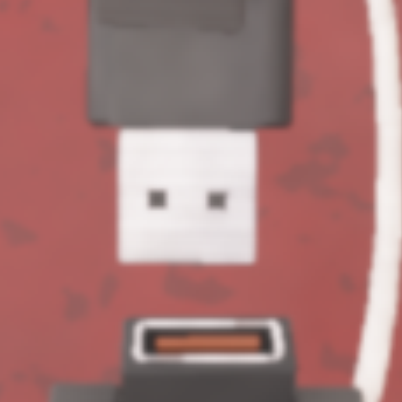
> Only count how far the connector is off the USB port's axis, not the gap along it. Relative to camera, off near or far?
Far
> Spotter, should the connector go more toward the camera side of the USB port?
Yes
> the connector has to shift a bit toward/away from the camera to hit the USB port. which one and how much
toward, 1.0 mm
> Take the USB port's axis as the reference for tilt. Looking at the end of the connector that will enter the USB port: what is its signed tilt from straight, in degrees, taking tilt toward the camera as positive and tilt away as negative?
25°
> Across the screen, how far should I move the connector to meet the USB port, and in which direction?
1.9 mm to the right
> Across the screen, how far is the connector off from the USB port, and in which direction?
1.9 mm to the left
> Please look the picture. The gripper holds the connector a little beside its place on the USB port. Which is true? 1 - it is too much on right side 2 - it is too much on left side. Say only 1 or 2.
2
